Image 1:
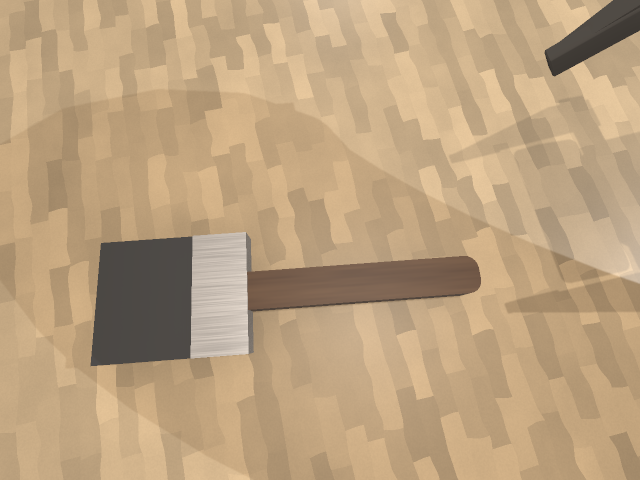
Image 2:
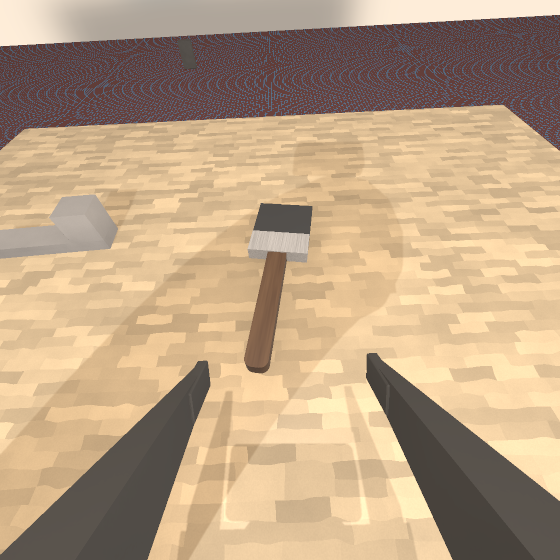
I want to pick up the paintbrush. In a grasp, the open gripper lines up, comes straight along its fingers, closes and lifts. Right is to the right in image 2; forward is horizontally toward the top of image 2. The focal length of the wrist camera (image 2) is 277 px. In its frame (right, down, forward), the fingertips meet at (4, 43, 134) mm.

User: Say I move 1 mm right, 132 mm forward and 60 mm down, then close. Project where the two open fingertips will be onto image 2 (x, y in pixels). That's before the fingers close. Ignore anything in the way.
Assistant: (247, 254) and (327, 250)

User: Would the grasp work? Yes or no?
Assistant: Yes

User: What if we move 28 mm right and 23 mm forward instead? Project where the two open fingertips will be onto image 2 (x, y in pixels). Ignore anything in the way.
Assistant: (267, 328) and (410, 321)

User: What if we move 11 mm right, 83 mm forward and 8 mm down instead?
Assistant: (246, 256) and (356, 250)
